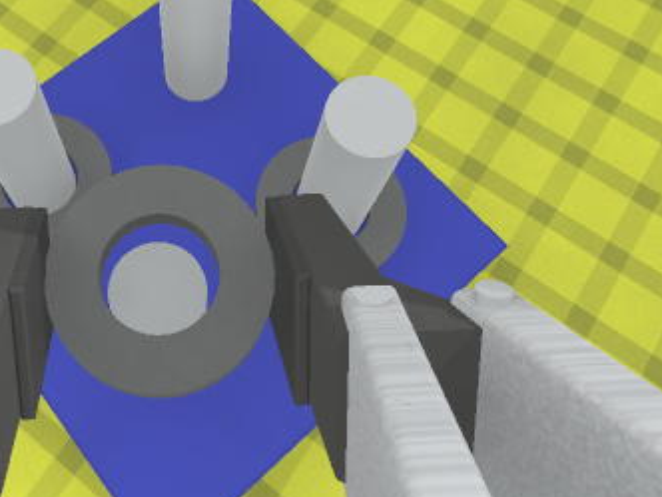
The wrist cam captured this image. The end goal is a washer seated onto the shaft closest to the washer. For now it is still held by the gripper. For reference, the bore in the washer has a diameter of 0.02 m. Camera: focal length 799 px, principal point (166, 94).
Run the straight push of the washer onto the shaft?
Yes. It's lined up and straight, so guide it straight on.
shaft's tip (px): (157, 290)
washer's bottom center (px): (160, 280)
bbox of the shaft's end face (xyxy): [107, 242, 207, 342]
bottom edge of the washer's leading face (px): (160, 398)
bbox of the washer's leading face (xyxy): [50, 176, 271, 398]
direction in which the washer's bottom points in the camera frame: [0.04, 0.45, 0.89]

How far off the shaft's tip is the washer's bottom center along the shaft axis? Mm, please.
Unclear when looking along the axis: roughly 0 to 11 mm. A look from the side would help.
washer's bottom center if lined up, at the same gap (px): (155, 282)
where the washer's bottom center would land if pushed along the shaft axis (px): (161, 288)
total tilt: 0°
